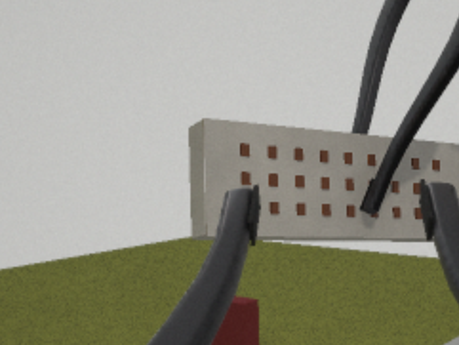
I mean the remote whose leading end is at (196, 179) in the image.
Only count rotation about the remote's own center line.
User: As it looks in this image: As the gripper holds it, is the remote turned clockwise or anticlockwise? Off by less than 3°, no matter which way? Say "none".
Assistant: anticlockwise

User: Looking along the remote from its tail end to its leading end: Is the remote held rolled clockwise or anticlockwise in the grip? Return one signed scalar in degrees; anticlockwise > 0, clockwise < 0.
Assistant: -17

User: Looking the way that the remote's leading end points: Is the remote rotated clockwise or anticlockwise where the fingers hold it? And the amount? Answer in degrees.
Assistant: 17° clockwise
